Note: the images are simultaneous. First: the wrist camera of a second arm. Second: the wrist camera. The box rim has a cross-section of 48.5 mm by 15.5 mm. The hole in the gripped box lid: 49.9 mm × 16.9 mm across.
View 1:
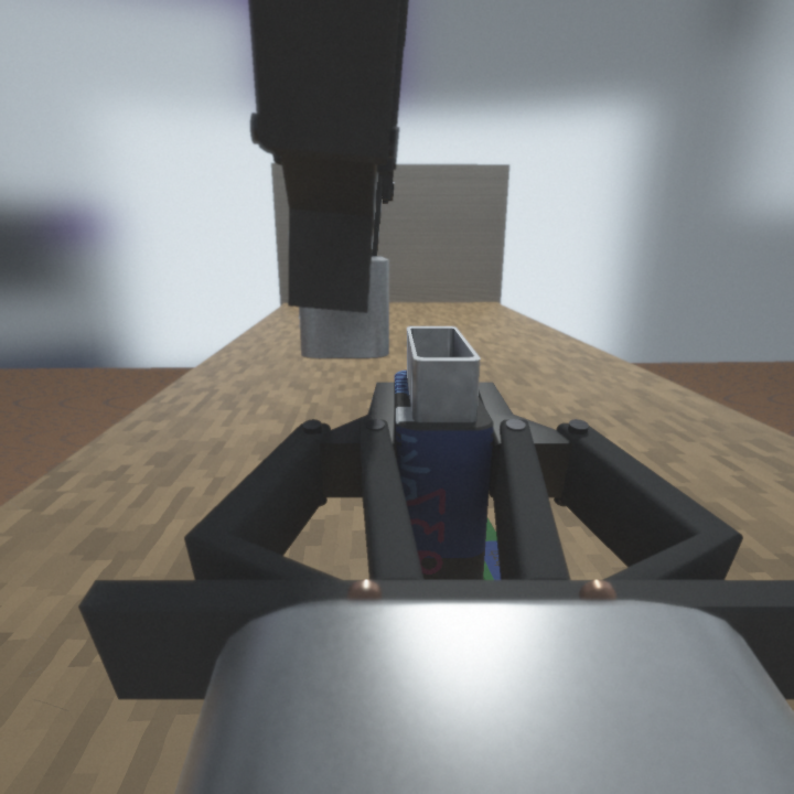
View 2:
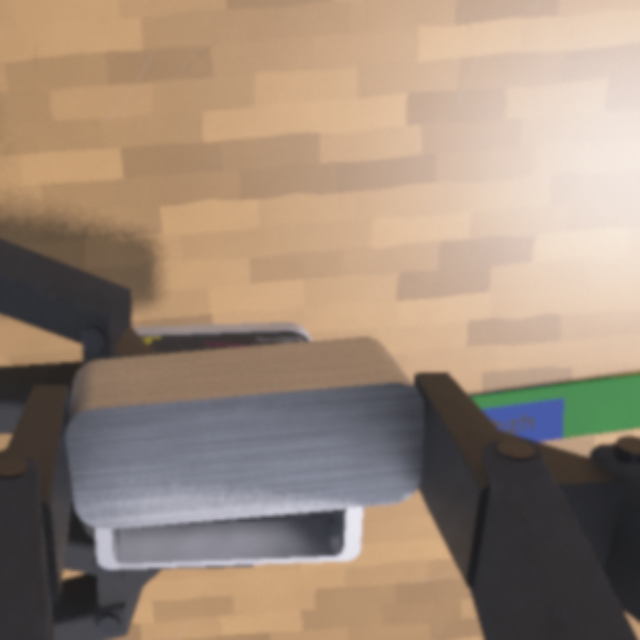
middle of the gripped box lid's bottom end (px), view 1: [347, 338]
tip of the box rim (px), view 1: [438, 340]
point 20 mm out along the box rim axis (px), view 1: [440, 264]
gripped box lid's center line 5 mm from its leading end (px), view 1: [347, 320]
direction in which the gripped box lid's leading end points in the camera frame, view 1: [0.00, 0.96, 0.30]
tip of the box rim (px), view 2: [228, 528]
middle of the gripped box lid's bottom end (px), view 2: [232, 404]
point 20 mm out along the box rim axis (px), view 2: [239, 590]
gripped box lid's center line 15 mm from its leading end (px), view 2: [242, 440]
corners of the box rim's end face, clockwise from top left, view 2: [93, 495], [364, 486], [359, 560], [98, 569]
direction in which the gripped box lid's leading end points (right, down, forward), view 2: [-0.03, -0.40, 0.92]
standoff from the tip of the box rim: 0 mm
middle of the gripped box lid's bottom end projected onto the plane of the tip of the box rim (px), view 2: [232, 403]
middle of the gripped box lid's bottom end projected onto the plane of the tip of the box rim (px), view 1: [347, 340]
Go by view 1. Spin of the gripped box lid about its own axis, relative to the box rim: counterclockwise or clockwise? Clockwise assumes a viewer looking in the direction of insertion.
counterclockwise
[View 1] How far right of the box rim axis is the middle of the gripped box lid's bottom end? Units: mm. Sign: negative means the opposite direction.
-25
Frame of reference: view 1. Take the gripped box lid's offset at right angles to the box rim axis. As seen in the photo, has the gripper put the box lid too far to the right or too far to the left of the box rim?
It has put it too far to the left.
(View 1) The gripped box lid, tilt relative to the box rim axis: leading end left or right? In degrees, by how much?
0.0°
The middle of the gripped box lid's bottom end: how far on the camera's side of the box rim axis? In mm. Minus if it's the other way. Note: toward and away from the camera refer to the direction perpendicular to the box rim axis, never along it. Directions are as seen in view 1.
0
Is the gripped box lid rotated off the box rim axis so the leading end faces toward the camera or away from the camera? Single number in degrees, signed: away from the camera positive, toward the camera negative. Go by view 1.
-0.6
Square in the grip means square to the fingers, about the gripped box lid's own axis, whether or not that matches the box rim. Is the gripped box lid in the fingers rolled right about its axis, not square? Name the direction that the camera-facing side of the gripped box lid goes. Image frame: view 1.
yes
